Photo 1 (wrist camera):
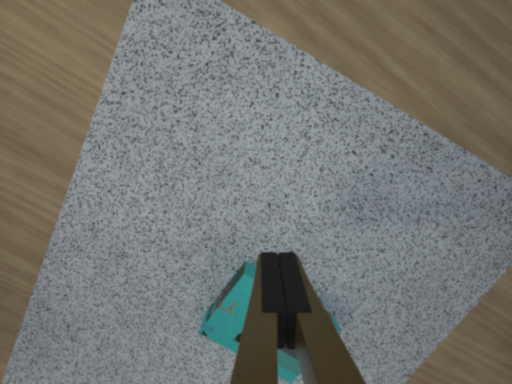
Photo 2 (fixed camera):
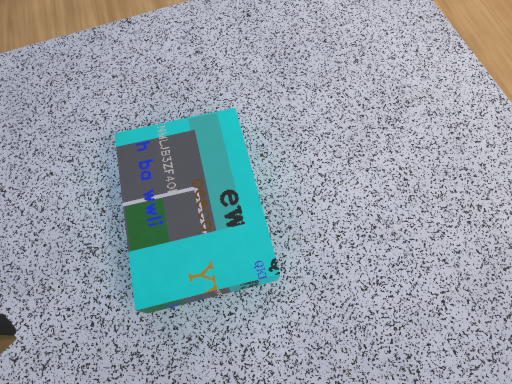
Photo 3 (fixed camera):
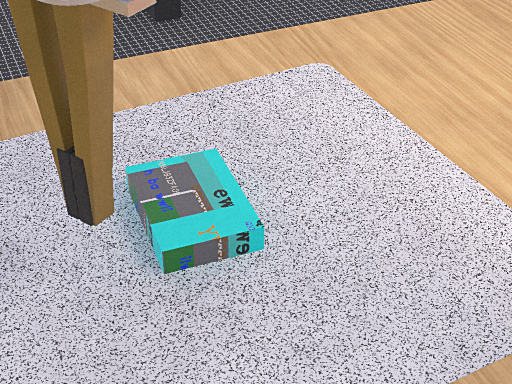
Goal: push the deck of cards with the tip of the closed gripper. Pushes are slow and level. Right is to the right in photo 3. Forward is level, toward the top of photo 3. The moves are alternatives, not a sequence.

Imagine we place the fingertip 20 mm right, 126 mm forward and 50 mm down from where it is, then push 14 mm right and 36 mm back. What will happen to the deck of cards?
It slides along with almost no turn.

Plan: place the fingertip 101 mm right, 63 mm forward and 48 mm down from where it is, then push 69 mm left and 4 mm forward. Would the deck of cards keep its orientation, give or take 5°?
Yes

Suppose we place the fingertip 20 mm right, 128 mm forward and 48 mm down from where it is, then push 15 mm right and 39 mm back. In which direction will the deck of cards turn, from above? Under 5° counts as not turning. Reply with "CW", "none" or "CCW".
none

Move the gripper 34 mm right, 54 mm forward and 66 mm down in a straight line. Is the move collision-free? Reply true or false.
false

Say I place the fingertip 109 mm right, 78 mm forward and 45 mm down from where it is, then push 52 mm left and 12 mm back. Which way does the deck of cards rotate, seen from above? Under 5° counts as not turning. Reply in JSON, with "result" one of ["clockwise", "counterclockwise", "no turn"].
{"result": "no turn"}
